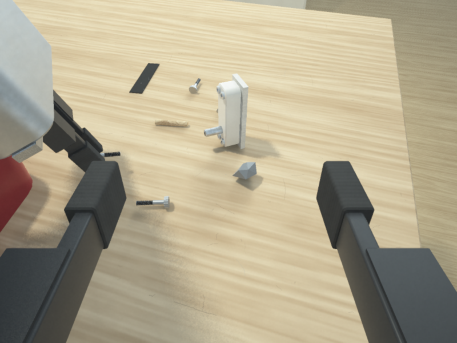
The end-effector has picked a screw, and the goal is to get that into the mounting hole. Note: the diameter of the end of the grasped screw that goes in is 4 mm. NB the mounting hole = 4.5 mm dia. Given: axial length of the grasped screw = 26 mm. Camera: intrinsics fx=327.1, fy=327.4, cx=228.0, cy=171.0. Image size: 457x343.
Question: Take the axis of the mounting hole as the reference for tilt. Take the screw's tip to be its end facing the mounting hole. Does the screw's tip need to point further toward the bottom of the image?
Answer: No
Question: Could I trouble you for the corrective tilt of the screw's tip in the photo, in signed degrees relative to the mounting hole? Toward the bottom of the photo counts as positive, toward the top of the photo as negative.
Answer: -8°
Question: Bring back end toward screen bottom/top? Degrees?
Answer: Toward screen bottom, 8°
